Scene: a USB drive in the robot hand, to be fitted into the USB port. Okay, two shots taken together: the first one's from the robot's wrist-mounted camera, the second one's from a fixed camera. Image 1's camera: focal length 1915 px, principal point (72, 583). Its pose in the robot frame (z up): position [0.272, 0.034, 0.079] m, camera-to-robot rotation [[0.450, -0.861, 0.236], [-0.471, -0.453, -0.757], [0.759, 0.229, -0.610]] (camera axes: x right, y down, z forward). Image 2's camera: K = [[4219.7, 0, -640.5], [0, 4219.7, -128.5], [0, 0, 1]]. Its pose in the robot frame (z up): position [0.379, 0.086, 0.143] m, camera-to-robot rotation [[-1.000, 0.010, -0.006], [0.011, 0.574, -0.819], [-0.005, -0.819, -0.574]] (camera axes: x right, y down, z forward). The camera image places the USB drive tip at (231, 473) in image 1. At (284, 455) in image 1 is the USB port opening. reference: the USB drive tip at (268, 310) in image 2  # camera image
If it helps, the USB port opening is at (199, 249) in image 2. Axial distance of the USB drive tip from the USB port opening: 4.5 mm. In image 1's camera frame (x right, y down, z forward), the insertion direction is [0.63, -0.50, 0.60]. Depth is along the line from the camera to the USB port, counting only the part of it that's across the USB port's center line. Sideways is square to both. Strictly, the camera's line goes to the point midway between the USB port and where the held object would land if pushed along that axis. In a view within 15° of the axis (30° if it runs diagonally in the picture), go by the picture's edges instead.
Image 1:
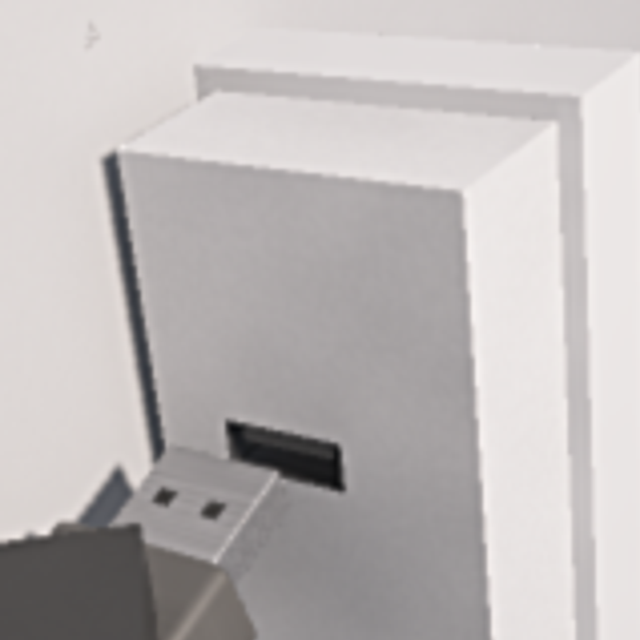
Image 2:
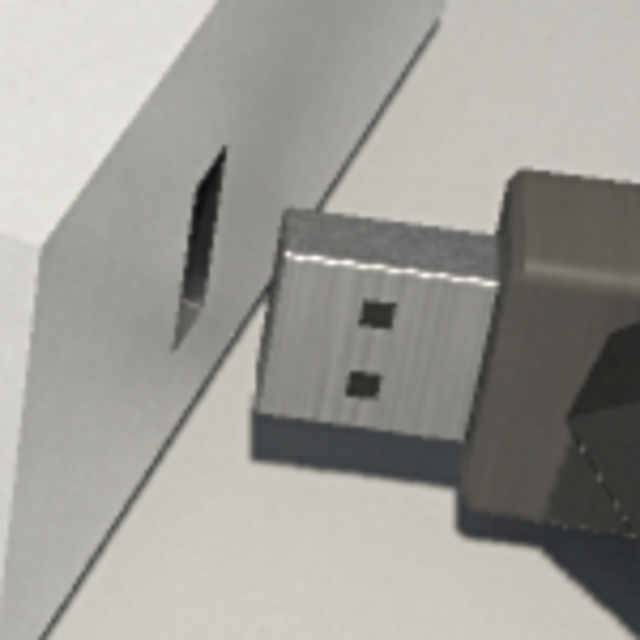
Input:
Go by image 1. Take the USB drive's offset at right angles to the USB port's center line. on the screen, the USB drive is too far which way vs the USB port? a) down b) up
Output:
b
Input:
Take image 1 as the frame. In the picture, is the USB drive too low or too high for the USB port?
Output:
It's too high in the picture.
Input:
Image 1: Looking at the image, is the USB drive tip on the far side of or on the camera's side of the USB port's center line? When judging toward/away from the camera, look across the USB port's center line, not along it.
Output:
Far side
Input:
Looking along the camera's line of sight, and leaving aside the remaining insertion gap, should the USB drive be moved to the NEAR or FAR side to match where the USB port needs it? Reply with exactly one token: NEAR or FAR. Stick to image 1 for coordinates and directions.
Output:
NEAR
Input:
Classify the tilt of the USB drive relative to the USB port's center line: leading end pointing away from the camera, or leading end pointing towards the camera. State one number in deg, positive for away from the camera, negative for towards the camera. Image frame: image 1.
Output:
-14
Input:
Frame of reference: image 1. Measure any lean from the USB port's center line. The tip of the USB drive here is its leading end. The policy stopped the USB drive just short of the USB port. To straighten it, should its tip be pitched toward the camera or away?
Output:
Its tip should be pitched away from the camera.
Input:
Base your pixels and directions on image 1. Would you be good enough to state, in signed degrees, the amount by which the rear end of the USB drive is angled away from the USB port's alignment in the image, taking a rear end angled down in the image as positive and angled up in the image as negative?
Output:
+14°
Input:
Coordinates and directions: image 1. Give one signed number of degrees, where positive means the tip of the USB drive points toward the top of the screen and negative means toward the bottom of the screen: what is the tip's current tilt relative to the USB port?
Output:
14
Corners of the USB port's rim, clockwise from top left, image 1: (223, 418), (340, 444), (346, 493), (230, 466)
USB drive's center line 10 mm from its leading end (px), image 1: (170, 557)
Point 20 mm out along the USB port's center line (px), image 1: (147, 567)
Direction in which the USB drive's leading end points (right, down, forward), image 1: [0.55, -0.74, 0.38]
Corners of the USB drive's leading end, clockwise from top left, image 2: (284, 204), (282, 254), (253, 414), (256, 363)
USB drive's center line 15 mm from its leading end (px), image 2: (538, 347)
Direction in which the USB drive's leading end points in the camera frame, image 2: [-0.98, -0.12, 0.16]
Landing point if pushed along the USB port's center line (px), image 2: (194, 284)
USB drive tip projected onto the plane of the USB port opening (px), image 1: (260, 450)
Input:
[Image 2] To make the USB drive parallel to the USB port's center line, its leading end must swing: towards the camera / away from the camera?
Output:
Away
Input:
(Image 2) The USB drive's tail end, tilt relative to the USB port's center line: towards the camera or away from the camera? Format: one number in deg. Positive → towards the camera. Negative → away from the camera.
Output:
-15
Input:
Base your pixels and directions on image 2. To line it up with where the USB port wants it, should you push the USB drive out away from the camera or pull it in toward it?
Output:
Pull in
